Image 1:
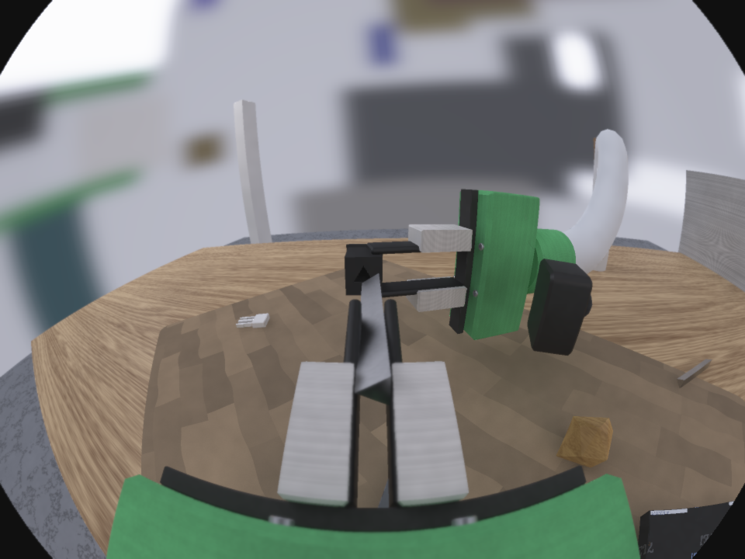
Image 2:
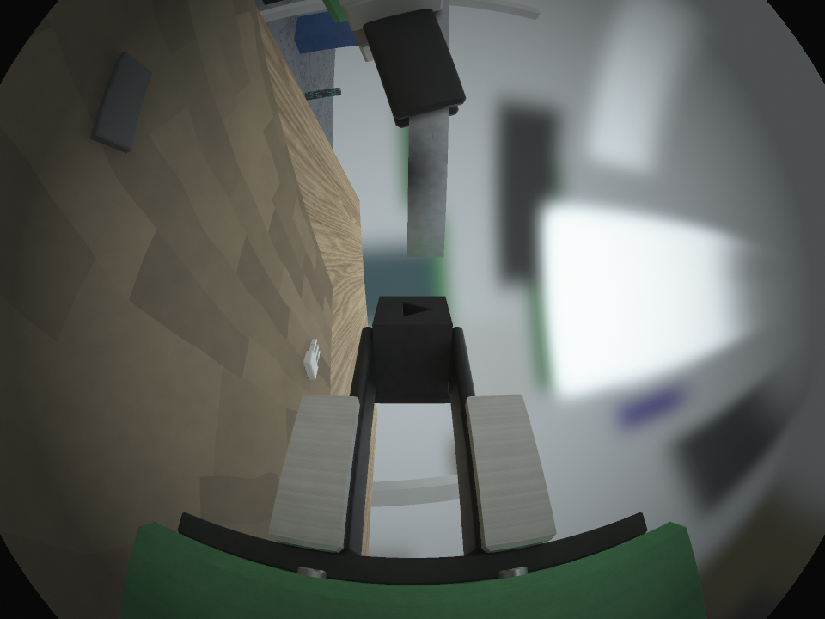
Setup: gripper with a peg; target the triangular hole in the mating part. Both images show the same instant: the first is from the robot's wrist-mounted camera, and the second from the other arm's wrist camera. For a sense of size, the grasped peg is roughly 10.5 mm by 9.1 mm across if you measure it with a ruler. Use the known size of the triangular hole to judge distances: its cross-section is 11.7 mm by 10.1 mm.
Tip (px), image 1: [373, 282]
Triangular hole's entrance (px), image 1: [363, 276]
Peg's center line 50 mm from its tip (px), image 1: [375, 329]
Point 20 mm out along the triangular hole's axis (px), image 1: [362, 288]
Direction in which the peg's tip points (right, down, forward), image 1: [-0.01, -0.32, 0.95]
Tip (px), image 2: [424, 254]
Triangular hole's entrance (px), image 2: [412, 308]
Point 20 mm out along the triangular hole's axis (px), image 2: [412, 251]
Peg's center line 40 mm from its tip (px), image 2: [428, 118]
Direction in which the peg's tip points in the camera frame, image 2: [-0.02, 0.90, 0.43]
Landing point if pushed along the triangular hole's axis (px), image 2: [423, 316]
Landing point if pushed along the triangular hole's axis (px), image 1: [373, 271]
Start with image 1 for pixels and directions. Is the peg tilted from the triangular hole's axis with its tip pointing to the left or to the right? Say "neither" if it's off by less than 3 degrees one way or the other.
neither
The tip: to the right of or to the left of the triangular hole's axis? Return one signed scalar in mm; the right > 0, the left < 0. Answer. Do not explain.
6
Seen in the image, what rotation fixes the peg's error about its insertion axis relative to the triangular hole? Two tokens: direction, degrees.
anticlockwise 29
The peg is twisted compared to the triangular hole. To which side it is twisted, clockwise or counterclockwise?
Clockwise
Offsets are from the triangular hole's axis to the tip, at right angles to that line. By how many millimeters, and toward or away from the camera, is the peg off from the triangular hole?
4 mm toward the camera.
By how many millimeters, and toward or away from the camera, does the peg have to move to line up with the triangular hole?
4 mm away from the camera.
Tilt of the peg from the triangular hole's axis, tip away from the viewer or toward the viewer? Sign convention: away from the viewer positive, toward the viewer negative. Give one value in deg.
1
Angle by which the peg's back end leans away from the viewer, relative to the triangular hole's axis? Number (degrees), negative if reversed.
-1
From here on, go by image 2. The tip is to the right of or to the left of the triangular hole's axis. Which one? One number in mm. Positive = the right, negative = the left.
4
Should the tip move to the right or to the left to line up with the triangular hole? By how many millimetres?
Left, 4 mm
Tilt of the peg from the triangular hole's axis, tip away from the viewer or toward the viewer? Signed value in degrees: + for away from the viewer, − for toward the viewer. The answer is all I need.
0
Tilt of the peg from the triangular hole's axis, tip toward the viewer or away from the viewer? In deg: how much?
0 degrees
